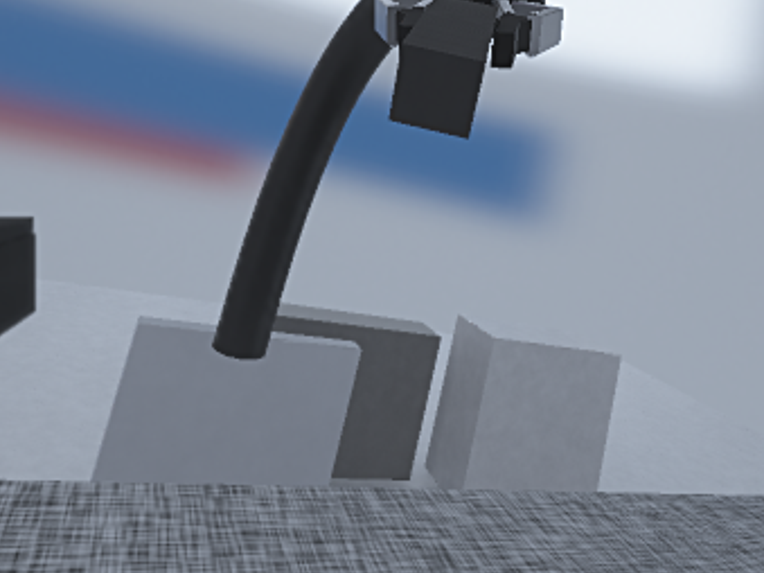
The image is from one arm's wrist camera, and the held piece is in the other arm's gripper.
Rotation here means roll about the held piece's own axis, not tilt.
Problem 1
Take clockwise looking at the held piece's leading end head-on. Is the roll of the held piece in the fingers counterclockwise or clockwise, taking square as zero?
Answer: clockwise
